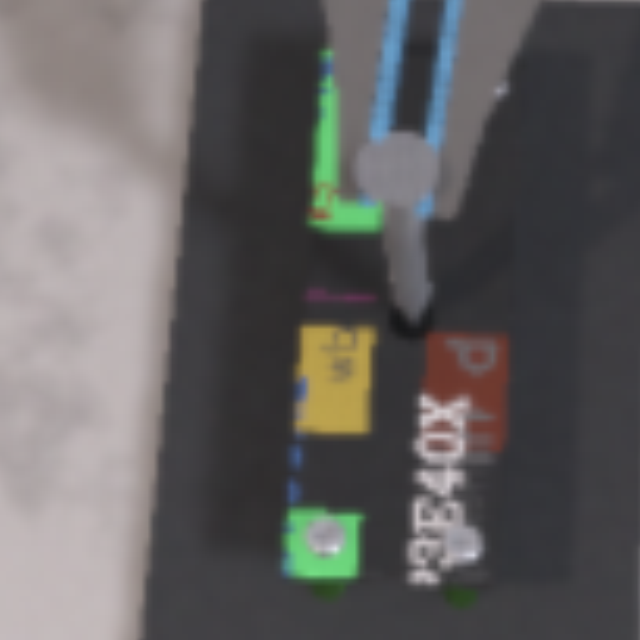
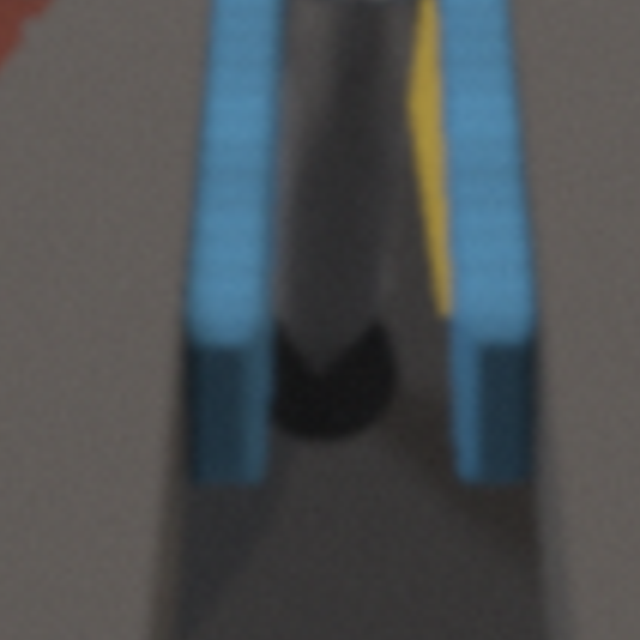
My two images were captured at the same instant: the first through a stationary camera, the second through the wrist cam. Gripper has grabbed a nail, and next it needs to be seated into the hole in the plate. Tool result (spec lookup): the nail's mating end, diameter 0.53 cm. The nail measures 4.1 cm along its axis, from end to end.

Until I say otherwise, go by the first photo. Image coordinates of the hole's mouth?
(412, 320)
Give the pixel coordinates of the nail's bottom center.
(413, 320)
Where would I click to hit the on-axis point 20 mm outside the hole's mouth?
(411, 249)
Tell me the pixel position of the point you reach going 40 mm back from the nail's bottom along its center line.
(397, 172)
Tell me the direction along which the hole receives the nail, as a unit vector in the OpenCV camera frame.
[0.01, 0.55, 0.83]
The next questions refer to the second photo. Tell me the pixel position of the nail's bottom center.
(318, 363)
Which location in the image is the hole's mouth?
(324, 368)
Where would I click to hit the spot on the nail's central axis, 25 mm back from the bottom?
(345, 77)
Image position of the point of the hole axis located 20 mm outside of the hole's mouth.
(320, 146)
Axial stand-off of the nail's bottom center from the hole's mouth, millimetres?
0 mm
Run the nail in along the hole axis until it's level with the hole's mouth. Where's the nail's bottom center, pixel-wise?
(318, 365)
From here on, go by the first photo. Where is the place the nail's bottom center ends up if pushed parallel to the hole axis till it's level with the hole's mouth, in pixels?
(413, 321)
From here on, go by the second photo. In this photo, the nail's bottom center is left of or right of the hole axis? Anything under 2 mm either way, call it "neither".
neither
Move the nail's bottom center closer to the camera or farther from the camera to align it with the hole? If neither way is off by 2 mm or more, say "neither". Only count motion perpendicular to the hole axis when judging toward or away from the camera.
neither
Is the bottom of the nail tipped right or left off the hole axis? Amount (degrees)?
Left, 3°
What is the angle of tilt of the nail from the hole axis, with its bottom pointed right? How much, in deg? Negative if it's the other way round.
-3
